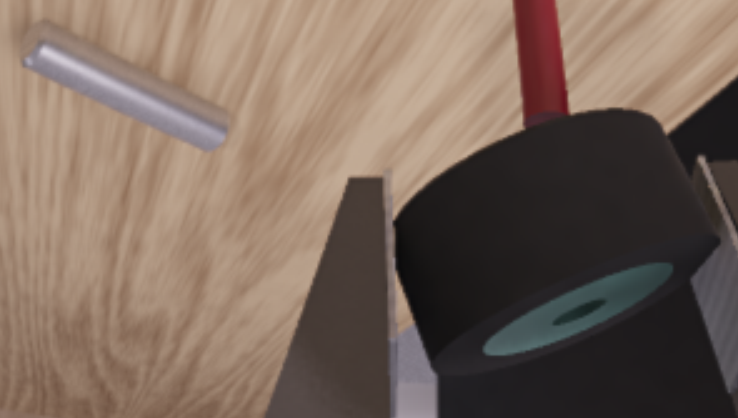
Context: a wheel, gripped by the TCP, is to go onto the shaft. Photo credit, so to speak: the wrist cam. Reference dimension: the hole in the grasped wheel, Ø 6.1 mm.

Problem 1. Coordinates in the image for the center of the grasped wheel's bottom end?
(525, 188)
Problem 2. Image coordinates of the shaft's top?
(546, 122)
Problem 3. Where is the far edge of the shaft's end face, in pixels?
(547, 133)
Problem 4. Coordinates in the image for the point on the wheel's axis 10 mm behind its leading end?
(561, 270)
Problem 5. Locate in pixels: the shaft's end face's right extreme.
(570, 120)
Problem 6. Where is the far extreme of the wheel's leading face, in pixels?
(528, 234)
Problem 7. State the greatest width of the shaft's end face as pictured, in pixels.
48
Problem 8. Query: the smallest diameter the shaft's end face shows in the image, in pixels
22
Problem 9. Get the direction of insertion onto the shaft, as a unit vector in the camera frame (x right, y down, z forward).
[0.01, -0.81, 0.59]
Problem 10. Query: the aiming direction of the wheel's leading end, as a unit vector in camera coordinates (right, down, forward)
[-0.31, -0.76, 0.57]
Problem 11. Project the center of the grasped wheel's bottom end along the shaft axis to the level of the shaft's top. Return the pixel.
(517, 93)
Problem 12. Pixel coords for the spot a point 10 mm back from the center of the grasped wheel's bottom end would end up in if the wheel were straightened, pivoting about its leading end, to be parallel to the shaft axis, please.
(531, 276)
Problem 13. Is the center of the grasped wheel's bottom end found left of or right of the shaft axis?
Left
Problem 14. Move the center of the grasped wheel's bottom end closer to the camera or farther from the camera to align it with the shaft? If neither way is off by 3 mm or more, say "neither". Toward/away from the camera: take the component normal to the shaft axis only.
Farther
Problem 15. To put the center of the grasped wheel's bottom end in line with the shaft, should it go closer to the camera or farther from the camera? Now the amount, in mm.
8 mm farther
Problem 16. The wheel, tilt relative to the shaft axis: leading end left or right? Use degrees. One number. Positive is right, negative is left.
-18
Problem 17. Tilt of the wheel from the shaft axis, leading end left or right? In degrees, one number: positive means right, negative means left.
-18
